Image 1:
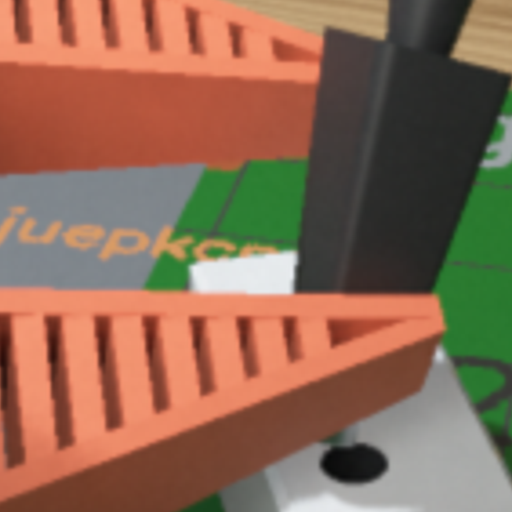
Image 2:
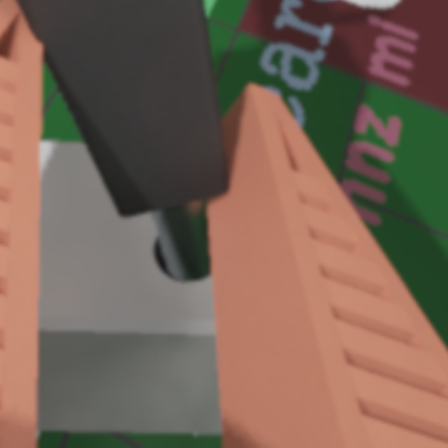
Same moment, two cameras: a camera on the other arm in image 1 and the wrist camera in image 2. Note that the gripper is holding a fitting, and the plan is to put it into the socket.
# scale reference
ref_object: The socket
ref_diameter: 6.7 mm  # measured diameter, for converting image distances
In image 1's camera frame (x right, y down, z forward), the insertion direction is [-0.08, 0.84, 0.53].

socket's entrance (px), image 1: [354, 463]
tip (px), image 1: [322, 437]
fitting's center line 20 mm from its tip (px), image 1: [372, 235]
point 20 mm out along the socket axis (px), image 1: [360, 292]
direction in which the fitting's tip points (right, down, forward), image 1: [-0.25, 0.96, 0.10]
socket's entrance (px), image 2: [182, 253]
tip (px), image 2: [195, 259]
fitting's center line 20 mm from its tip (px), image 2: [149, 101]
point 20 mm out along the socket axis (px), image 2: [208, 139]
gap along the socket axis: 4.2 mm
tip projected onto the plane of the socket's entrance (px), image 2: [190, 282]
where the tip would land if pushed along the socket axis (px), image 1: [322, 472]

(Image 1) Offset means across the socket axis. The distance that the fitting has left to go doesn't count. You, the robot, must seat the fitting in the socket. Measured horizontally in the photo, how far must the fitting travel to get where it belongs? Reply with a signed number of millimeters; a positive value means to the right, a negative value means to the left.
+3.1 mm

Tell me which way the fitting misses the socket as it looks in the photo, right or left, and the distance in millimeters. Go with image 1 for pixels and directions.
Left, 3.1 millimeters

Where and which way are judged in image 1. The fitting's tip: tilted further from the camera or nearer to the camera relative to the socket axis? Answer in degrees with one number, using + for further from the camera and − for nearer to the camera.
-25.2

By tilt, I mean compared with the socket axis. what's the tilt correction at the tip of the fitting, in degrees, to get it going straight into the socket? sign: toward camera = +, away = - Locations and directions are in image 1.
-25.2°

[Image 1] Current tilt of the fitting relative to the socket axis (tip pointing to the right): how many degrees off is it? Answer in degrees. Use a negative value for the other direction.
-11.9

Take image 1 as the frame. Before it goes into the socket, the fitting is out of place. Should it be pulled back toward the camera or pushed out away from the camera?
Pushed out

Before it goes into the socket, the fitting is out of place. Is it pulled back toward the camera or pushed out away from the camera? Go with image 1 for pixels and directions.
Pulled back

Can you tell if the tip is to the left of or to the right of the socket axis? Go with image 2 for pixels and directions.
right

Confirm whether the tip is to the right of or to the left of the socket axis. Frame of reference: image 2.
right
